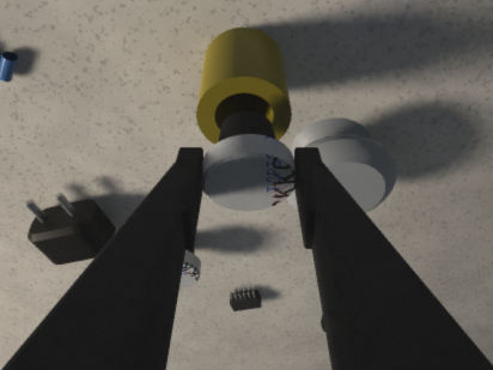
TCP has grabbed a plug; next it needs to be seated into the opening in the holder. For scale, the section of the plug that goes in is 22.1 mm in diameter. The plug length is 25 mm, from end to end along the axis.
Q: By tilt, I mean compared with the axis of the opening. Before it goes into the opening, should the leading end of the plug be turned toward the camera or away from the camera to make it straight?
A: away
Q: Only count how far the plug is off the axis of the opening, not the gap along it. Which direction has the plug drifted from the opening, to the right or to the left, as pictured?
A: It has drifted to the right.
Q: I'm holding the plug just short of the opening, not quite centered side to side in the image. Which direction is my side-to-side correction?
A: Leftward.
